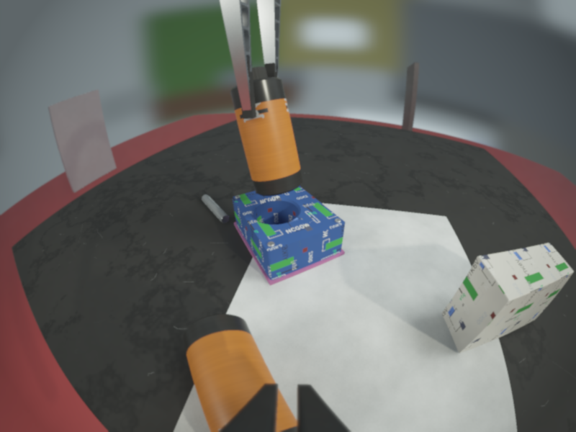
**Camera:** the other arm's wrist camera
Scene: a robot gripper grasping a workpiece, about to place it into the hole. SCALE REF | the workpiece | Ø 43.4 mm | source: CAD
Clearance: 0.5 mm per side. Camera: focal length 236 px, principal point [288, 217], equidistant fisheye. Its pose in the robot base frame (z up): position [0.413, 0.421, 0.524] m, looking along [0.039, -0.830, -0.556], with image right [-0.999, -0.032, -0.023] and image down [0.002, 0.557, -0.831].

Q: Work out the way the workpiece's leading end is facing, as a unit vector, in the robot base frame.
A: [-0.18, 0.14, -0.97]
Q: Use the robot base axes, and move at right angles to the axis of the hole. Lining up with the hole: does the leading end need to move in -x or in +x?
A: +x
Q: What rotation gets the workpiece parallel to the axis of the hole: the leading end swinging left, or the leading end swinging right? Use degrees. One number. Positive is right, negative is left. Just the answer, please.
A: -10
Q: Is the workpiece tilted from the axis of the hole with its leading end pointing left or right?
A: right
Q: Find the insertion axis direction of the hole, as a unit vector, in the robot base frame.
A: [0.00, 0.00, -1.00]
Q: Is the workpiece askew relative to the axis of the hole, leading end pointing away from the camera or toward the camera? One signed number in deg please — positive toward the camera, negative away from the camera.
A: 9
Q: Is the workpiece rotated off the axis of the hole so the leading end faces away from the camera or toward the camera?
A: toward
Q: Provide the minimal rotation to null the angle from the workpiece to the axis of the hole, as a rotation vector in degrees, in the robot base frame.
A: [-8, -11, 0]
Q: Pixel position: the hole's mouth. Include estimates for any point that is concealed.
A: [275, 210]
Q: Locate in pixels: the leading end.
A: [279, 187]
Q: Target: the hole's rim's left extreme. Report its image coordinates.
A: [252, 211]
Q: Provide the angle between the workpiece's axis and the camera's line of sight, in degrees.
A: 73°
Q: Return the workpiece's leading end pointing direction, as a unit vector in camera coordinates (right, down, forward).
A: [0.20, 0.89, 0.41]
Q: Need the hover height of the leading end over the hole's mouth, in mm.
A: 24.9 mm
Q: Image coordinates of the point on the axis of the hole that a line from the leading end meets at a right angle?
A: [274, 186]
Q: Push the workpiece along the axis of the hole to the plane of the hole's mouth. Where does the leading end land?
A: [280, 211]
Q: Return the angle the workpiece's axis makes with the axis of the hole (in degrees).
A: 13°
